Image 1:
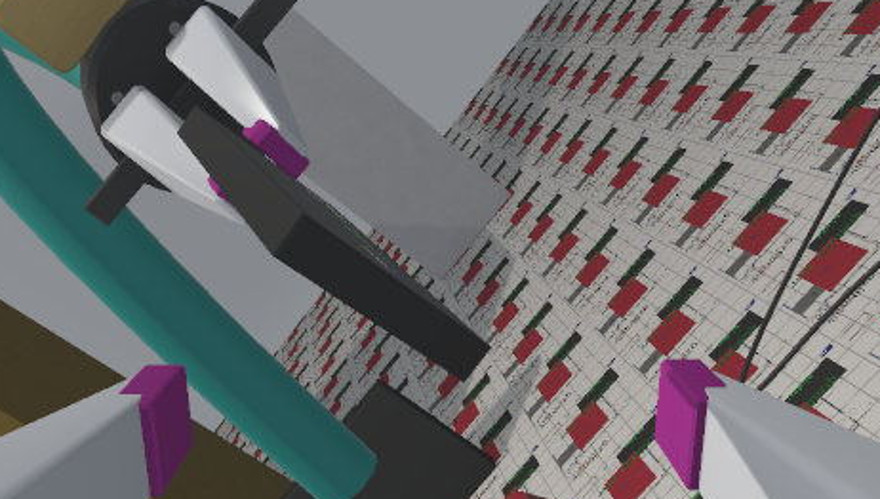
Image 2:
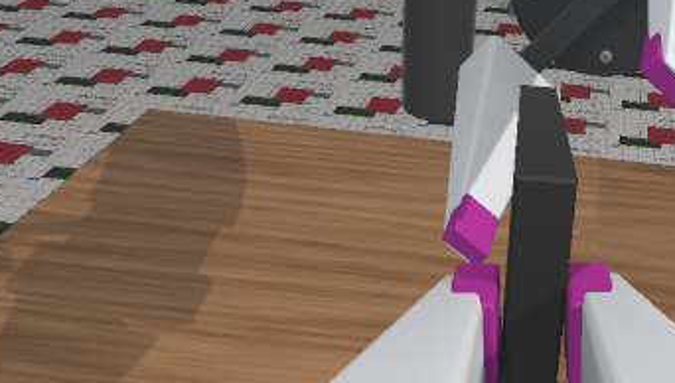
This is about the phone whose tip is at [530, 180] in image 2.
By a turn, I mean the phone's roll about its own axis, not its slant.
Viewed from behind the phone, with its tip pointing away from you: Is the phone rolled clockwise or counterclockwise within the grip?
Clockwise

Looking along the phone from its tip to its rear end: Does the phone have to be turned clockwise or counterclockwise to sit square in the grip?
Clockwise

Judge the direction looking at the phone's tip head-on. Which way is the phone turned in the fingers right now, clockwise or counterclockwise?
Counterclockwise
